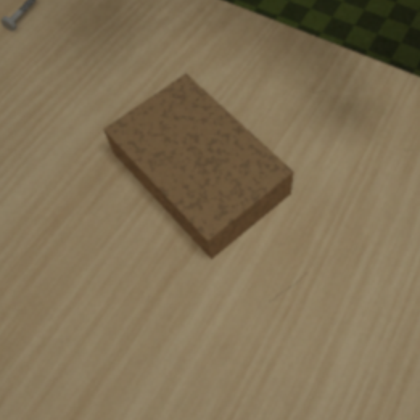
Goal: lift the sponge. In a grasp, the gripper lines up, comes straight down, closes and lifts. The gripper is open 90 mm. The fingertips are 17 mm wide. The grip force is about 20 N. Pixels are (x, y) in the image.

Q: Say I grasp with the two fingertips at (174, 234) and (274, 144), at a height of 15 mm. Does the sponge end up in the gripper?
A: Yes
